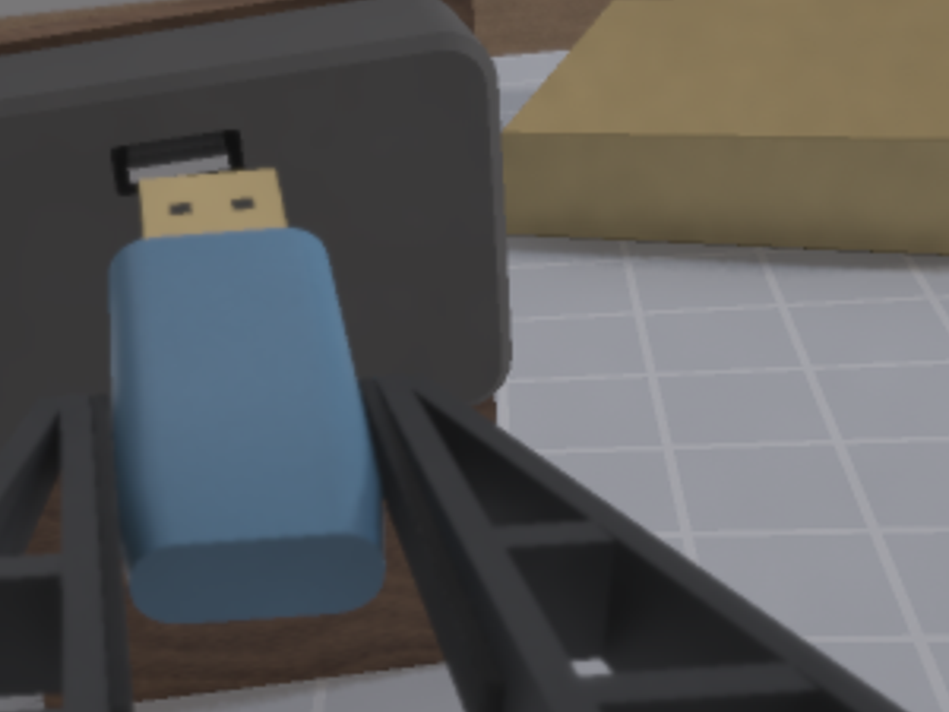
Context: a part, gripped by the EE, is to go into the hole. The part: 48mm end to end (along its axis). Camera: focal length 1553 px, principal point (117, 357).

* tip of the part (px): (208, 194)
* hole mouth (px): (177, 163)
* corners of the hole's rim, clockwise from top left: (109, 147), (239, 128), (246, 178), (117, 197)
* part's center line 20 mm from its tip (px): (225, 326)
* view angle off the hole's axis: 19°
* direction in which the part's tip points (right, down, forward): [-0.02, -0.60, 0.80]
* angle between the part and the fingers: 11°
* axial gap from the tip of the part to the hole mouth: 12.6 mm
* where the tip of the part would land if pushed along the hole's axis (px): (200, 150)
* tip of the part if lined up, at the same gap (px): (183, 208)
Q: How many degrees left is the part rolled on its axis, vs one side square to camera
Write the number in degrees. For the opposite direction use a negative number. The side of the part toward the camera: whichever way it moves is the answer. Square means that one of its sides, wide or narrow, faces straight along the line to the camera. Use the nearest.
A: -4
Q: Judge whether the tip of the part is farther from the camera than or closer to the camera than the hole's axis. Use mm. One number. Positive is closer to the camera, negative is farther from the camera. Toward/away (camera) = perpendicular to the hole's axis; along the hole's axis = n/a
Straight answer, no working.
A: 0.9
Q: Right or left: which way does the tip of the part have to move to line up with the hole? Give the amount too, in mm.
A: 2.3 mm left
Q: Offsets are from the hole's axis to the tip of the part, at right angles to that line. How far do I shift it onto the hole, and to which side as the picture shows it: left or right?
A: 2.3 mm to the left
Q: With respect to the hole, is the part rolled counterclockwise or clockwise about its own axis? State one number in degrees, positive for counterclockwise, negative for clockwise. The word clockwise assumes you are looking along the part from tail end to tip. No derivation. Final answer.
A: -4
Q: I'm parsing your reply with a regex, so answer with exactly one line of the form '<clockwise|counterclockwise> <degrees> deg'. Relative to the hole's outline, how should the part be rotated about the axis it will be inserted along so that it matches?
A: counterclockwise 4 deg
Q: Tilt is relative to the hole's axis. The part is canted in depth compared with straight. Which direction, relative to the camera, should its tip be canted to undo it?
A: Away from the camera
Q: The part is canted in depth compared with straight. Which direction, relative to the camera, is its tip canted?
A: Toward the camera
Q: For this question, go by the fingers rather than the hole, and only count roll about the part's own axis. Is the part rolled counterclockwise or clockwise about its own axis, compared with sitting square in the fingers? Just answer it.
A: counterclockwise
